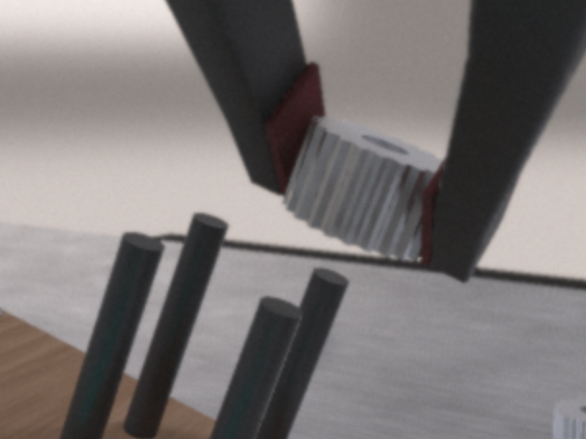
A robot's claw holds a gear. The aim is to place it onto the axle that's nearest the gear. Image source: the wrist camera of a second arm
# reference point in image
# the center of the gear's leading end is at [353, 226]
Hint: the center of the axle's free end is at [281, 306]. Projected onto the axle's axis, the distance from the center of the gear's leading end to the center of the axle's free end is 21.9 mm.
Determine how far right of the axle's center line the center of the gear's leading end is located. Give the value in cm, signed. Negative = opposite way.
+0.79
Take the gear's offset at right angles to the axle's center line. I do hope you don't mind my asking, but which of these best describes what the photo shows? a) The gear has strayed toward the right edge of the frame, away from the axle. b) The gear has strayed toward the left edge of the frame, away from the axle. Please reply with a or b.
a
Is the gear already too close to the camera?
Yes
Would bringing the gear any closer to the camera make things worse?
Yes
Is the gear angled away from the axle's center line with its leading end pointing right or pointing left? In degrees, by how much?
0.0°
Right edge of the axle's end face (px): [302, 314]
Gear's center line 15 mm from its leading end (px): [381, 156]
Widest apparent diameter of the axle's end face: 45 px
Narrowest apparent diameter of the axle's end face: 15 px
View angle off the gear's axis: 76.3°
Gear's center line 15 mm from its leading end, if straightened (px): [381, 156]
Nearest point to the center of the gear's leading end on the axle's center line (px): [317, 209]
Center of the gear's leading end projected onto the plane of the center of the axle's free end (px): [316, 324]
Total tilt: 0.0°
